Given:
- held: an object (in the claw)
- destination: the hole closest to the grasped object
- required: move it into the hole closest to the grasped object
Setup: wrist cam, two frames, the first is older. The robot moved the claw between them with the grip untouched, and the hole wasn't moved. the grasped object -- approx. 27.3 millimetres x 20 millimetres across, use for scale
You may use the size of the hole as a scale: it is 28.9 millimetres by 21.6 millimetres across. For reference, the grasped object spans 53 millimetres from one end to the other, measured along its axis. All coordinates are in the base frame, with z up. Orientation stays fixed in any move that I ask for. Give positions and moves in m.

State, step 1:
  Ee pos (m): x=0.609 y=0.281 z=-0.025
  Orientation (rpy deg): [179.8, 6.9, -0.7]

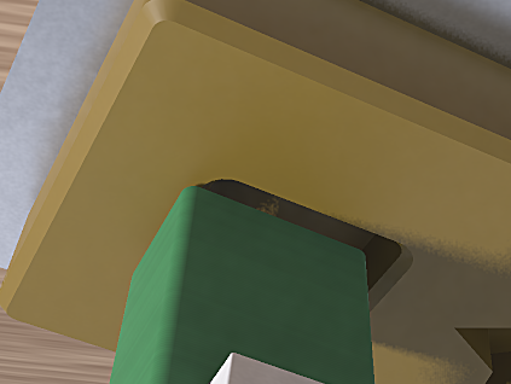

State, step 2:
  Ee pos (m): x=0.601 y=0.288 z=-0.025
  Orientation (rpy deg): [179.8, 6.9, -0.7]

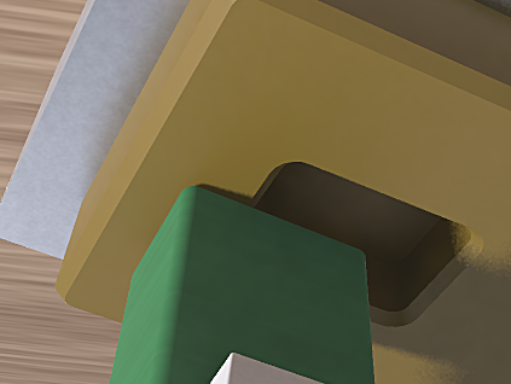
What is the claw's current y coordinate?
0.288 m
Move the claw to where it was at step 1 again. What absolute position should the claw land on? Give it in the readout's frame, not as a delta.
x=0.609 y=0.281 z=-0.025
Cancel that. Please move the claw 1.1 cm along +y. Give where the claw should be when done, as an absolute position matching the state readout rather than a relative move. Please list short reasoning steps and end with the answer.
Now at x=0.601 y=0.288 z=-0.025
Move by x=0.000 y=0.011 z=0.000
x: 0.601 + 0.000 = 0.601
y: 0.288 + 0.011 = 0.299
z: -0.025 + 0.000 = -0.025
Final answer: x=0.601 y=0.299 z=-0.025
